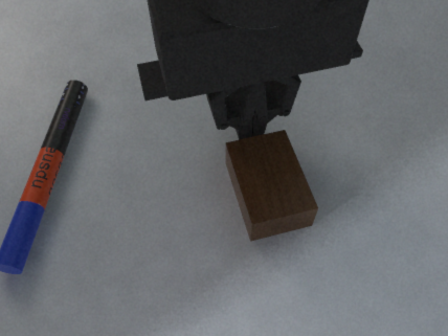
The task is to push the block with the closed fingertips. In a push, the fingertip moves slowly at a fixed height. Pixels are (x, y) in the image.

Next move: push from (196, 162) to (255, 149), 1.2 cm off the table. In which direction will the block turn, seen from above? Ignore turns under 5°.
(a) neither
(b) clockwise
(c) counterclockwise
b
